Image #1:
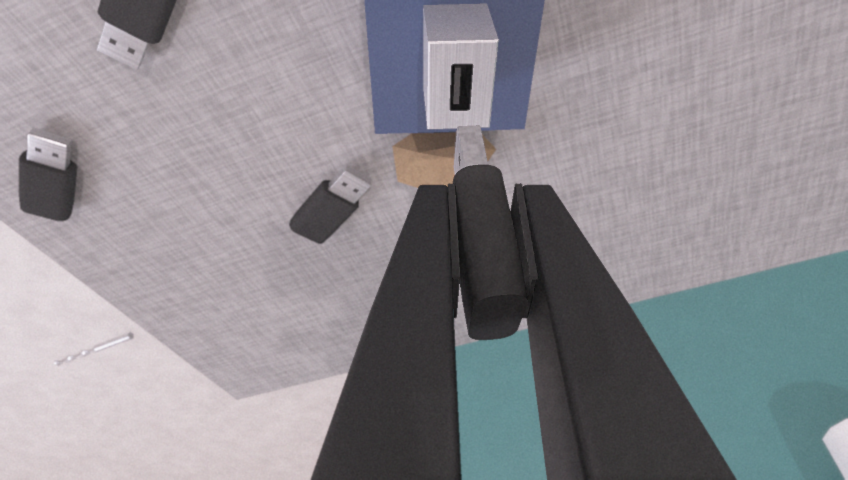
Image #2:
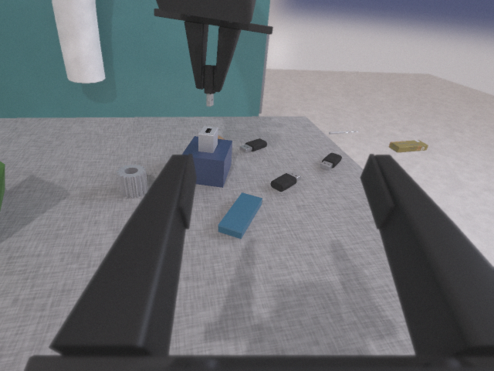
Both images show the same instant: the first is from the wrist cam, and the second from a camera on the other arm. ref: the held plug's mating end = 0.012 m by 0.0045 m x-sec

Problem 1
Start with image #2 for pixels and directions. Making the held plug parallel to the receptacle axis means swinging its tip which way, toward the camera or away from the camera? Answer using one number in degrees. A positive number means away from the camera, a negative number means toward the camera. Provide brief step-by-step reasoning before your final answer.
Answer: If it were straight, the held plug would be seen about 72° from end-on
It's seen about 83° from end-on
Its rear end leans 83 - 72 = 11° away from the camera, so its tip points toward the camera
Final answer: 11
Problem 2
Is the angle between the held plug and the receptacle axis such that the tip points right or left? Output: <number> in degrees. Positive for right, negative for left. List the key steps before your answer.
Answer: Tip at (209, 105)
30 mm back along its center line: (210, 73)
If it were straight, that would be at (210, 74)
The difference has a component of 0.2 px right
At about 1.05 px/mm, that's 0.2 / 1.05 = 0.2 mm
Its rear end leans asin(0.2 / 30) = 0° that way
Final answer: 0
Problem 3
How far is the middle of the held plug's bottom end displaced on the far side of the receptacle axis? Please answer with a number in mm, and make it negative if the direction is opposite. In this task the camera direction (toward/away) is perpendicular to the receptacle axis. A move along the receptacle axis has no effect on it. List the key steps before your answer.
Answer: Image #2: tip at (209, 105), receptacle at (208, 130)
Image #1: tip at (466, 146), receptacle at (461, 88)
Let g be the gap along the axis, d the offset away from image #2's camera, and s the offset to the right in image #2
s ≈ 1.1 mm
In image #2 it looks 24.5 mm out along the axis: 0.93 g + 0.38 d = 24.5
In image #1 it looks 11.3 mm out along the axis: 0.52 g + 0.86 d + 0.01 s = 11.3
Solving: g = 27.9 mm, d = -3.7 mm
Final answer: -3.7
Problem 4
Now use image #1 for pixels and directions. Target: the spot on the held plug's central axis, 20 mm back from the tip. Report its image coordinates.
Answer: (480, 228)
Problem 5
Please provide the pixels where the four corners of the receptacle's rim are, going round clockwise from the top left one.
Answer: (451, 63), (473, 63), (470, 110), (449, 111)
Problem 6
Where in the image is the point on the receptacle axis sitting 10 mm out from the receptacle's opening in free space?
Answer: (465, 111)
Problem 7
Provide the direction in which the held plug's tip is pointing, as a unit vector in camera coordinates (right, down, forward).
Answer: [-0.09, -0.83, 0.55]
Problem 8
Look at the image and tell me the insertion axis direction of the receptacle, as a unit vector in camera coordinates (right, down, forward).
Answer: [-0.05, -0.72, 0.69]
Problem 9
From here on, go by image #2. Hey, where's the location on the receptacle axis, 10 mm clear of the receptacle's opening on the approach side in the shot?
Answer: (208, 121)
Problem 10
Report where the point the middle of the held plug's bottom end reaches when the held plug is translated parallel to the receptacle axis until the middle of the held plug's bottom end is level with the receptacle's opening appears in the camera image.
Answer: (209, 132)
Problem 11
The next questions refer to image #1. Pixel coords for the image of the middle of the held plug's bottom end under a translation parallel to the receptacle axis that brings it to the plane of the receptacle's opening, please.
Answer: (453, 75)
